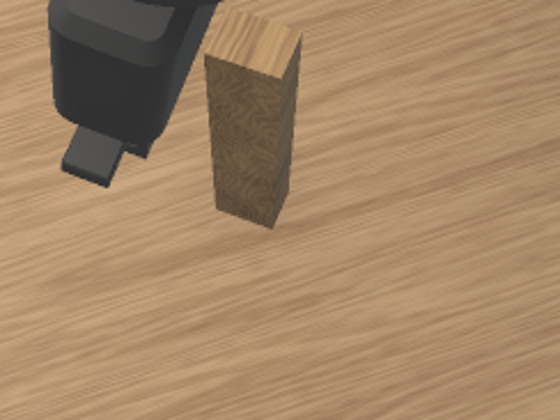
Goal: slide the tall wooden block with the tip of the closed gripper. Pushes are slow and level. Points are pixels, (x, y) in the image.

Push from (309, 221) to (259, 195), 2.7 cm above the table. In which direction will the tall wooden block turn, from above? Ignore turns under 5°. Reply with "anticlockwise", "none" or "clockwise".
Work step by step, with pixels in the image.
In the image, it goes mostly left.
The center of mass is at (252, 133). Projected to the push's height, it's at (252, 174).
The push's line passes below the center of mass.
Pushing left, below the center of mass, turns it clockwise.
Answer: clockwise
